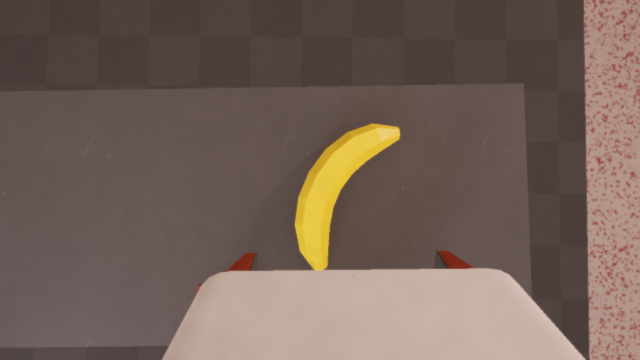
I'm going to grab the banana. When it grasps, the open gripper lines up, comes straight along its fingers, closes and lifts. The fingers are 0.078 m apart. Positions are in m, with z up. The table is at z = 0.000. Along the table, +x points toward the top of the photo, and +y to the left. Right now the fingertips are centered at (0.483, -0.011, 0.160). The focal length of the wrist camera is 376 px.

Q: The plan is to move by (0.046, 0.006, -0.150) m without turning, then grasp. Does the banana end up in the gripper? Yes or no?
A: Yes
